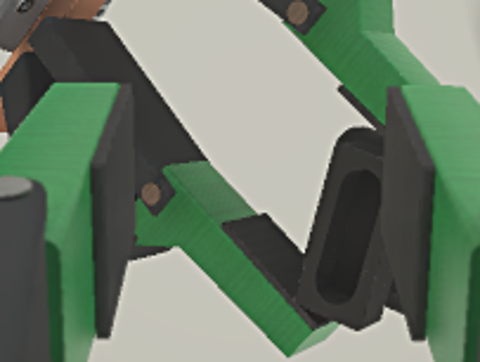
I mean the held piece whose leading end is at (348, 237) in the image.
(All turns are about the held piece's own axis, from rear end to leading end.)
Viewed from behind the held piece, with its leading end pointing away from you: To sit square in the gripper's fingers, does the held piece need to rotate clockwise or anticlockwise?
anticlockwise
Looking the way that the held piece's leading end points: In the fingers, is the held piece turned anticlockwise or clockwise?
clockwise
